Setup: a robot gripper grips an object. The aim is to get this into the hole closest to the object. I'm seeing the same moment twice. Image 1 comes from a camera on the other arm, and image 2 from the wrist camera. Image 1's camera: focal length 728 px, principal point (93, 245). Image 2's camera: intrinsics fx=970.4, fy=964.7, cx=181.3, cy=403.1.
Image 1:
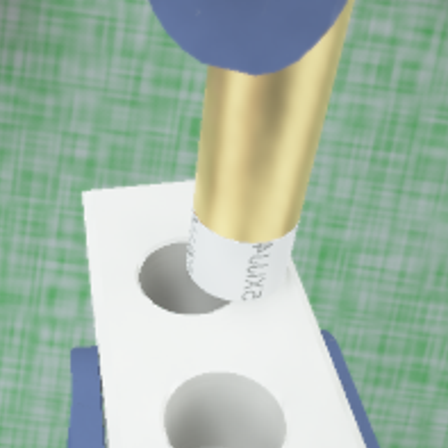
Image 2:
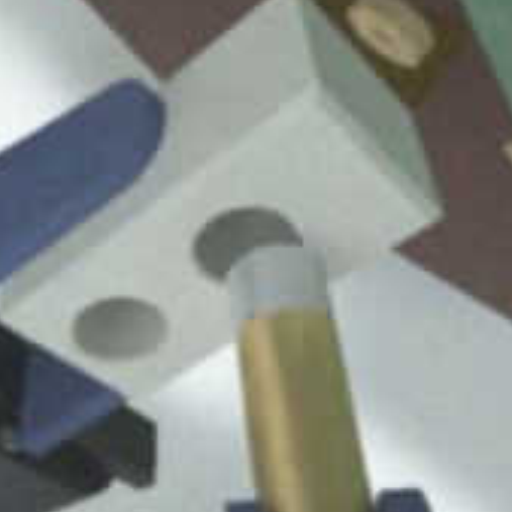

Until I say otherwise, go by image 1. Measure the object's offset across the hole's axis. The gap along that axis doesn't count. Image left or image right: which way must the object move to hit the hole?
Image left
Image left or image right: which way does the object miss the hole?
Image right
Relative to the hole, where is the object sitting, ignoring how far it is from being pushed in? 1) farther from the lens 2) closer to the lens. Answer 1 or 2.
1
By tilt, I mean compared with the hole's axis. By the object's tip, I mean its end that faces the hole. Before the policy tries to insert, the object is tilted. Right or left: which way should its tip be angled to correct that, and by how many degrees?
Right, 3 degrees
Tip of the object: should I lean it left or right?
Right.
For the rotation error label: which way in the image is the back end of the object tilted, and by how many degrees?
Right, 3°
